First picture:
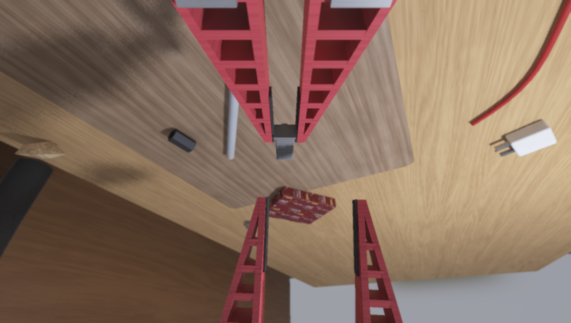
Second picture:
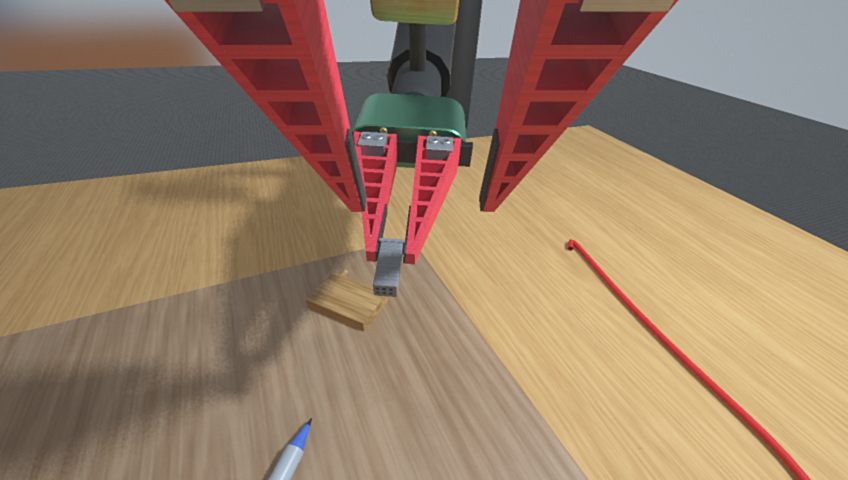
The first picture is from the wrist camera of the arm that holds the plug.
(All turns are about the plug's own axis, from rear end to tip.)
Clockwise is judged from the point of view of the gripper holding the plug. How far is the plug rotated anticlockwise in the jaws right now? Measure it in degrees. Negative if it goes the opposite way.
0
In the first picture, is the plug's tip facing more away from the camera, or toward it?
away
